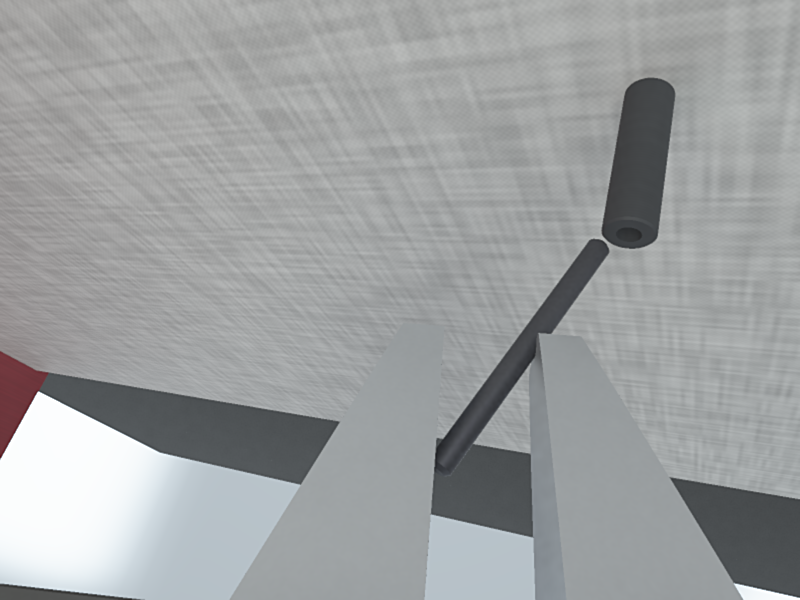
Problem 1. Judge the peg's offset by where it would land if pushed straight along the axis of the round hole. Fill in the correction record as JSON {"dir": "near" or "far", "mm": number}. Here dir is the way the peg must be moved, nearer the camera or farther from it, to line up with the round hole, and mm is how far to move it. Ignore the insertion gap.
{"dir": "near", "mm": 1.5}

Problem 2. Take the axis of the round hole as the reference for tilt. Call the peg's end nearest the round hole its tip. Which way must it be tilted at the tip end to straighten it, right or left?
left

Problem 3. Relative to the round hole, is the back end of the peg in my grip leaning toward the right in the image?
No

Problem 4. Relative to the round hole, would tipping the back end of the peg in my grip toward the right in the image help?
Yes

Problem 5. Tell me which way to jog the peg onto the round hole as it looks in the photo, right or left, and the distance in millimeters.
Right, 4.5 millimeters
